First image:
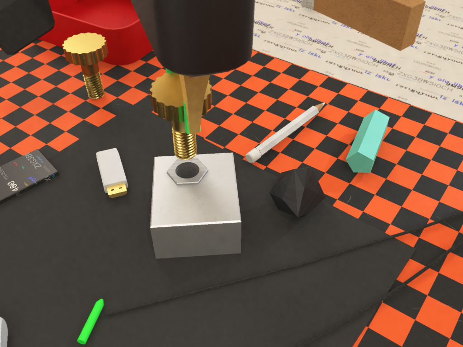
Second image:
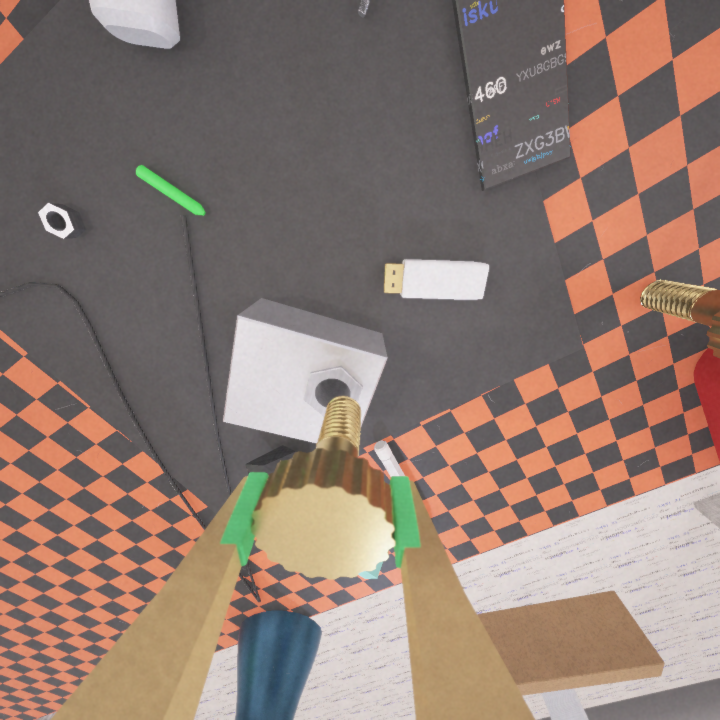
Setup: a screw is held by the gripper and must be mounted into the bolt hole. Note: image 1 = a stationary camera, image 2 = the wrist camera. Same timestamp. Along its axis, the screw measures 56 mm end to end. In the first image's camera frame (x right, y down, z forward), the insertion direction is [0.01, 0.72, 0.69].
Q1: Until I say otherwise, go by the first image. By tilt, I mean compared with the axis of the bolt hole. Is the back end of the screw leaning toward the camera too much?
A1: Yes
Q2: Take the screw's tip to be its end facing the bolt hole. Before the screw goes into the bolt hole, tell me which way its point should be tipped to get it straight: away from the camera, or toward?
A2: Toward
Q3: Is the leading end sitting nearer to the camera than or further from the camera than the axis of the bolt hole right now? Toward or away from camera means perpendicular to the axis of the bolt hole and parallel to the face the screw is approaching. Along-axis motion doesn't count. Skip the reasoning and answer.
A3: further
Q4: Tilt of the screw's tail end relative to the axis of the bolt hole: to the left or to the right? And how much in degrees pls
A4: 0.9 deg right
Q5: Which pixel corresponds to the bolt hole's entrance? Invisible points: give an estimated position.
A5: (187, 170)
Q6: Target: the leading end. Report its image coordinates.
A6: (185, 152)
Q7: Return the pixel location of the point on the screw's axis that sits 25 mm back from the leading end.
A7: (183, 125)
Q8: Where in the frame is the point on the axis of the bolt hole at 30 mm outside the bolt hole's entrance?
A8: (184, 137)
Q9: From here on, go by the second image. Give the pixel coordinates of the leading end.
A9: (344, 410)
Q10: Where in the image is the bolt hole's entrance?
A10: (332, 394)
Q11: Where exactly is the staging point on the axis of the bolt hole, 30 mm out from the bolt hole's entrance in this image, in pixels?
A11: (325, 436)
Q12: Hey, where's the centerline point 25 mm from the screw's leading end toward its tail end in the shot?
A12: (337, 451)
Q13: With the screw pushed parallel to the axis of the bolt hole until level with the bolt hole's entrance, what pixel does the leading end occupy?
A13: (345, 396)
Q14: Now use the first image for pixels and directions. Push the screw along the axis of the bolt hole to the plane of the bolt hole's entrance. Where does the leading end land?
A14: (186, 164)
